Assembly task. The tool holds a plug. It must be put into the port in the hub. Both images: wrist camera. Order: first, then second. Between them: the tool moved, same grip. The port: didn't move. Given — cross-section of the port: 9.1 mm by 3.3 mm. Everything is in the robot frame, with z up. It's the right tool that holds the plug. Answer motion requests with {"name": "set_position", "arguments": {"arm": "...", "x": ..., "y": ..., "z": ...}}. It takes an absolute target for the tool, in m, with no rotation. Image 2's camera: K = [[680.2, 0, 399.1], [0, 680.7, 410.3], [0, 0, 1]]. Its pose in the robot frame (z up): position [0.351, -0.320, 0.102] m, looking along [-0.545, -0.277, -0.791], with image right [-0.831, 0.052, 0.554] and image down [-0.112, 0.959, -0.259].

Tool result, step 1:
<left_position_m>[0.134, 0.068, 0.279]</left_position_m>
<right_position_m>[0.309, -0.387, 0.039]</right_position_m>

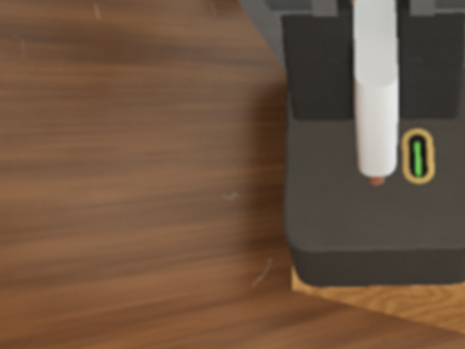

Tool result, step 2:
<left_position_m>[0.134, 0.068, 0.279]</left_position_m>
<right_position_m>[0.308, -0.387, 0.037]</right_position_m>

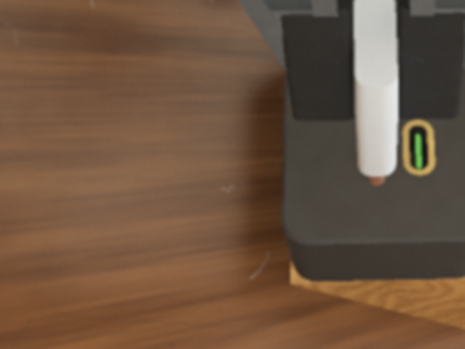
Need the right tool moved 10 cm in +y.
{"name": "set_position", "arguments": {"arm": "right", "x": 0.308, "y": -0.287, "z": 0.037}}
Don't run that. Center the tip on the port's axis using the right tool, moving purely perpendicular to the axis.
{"name": "set_position", "arguments": {"arm": "right", "x": 0.302, "y": -0.395, "z": 0.041}}
